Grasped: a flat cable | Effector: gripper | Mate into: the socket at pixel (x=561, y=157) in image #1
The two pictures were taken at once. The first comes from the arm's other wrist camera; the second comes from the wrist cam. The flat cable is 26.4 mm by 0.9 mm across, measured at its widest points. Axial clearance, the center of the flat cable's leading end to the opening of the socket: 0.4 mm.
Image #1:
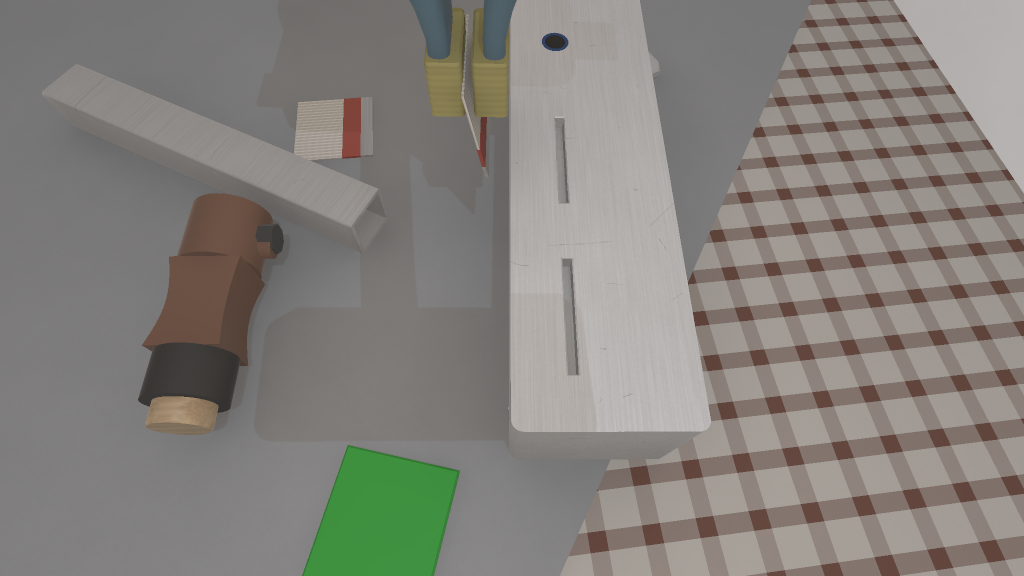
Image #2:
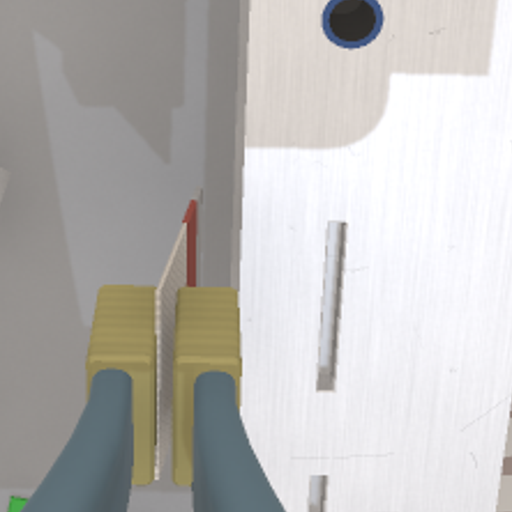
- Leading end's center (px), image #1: (488, 137)
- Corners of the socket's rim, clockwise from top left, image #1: (555, 117), (563, 117), (568, 202), (559, 202)
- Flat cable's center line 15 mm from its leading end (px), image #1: (475, 92)
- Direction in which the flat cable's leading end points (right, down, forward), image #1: [0.15, 0.46, 0.88]
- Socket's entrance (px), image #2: (331, 310)
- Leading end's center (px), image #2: (197, 271)
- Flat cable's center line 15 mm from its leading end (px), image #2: (176, 334)
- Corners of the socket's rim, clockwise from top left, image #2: (329, 223), (345, 224), (333, 391), (317, 391)
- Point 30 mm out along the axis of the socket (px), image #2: (359, 463)
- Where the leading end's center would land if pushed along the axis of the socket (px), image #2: (197, 270)
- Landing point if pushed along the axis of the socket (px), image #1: (488, 138)
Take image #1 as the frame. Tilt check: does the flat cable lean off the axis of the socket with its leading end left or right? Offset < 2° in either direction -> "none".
Right
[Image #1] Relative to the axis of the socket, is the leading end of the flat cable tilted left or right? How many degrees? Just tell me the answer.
Right, 10°
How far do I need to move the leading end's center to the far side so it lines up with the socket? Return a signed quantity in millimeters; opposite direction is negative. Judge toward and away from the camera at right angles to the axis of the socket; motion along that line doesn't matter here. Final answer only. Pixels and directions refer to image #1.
-5.0
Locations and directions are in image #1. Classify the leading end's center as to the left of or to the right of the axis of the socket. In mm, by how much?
Left, 19.2 mm
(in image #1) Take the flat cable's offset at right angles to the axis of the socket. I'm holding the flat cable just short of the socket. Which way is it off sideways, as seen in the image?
Left.
